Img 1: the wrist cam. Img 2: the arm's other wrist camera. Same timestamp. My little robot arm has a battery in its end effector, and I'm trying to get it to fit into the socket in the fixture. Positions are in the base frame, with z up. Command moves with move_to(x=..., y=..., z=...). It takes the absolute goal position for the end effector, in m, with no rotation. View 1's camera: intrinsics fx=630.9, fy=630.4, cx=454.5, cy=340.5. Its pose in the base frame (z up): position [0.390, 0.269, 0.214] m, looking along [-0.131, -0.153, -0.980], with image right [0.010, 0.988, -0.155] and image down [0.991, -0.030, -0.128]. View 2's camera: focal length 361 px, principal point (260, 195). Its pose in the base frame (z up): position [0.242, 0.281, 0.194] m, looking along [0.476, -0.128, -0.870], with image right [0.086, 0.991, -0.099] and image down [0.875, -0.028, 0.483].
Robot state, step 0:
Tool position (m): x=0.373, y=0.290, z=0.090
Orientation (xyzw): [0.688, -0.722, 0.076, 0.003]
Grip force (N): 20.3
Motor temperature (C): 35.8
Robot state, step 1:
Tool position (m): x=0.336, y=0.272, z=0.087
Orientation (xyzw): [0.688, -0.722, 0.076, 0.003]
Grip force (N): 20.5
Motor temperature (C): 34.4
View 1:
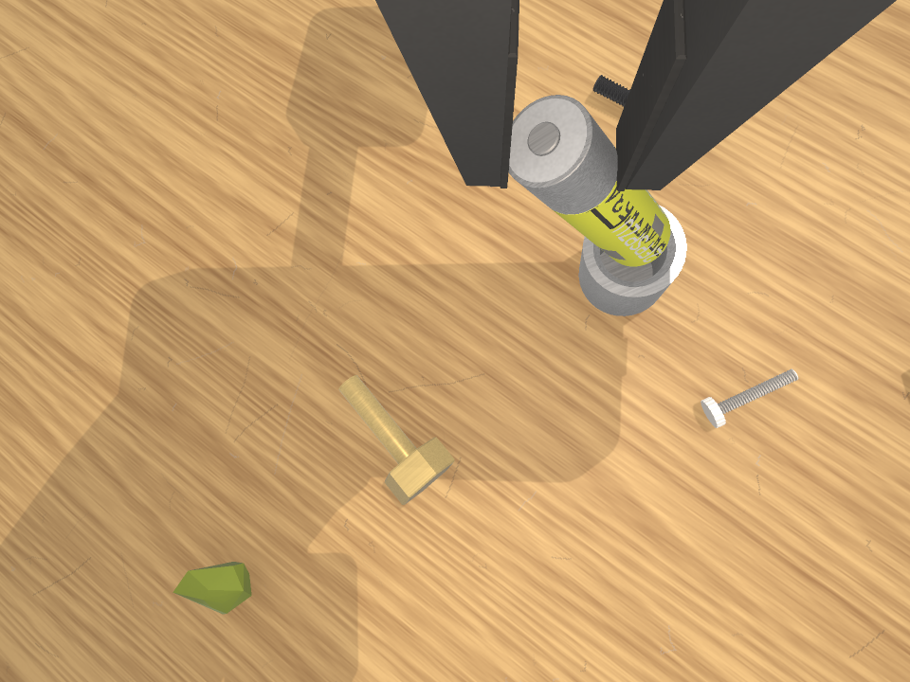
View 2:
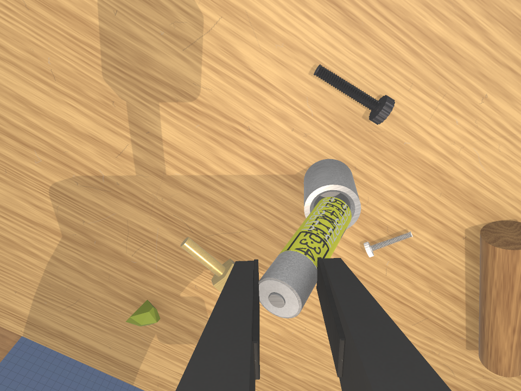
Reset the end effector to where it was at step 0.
move_to(x=0.373, y=0.290, z=0.090)

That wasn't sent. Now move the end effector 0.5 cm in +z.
move_to(x=0.336, y=0.272, z=0.092)

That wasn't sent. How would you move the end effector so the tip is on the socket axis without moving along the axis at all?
move_to(x=0.338, y=0.272, z=0.087)
